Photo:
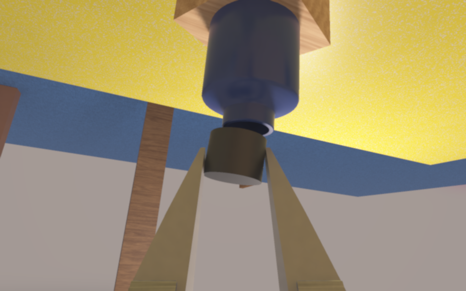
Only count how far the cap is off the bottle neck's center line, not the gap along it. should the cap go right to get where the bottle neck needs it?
yes
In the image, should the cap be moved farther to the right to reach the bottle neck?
Yes
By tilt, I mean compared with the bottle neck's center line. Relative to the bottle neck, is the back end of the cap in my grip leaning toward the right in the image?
No
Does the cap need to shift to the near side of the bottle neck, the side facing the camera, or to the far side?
near
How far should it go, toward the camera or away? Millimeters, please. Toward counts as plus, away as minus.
+4.8 mm
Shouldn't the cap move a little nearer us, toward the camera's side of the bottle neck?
Yes
